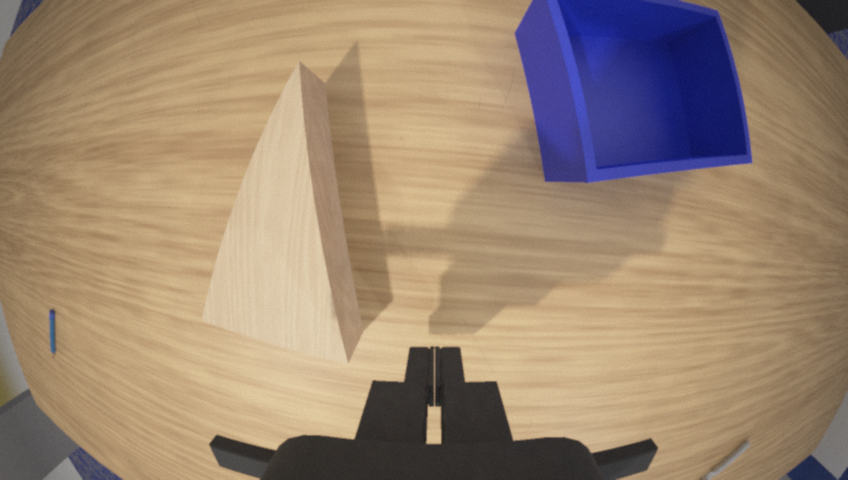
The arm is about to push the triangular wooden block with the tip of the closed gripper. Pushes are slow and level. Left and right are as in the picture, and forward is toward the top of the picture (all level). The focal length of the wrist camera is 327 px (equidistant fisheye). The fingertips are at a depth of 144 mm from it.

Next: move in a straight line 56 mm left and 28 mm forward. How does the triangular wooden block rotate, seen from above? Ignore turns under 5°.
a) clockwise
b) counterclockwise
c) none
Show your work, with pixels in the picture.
The push goes from (434, 355) to (311, 295).
In the picture, it goes mostly left.
The center of mass is at (286, 249).
The push's line passes below the center of mass.
Pushing left, below the center of mass, turns it clockwise.
Answer: a

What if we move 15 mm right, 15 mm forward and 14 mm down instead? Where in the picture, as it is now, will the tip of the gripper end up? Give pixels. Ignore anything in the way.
(466, 315)

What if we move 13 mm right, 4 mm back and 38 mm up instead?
(469, 415)
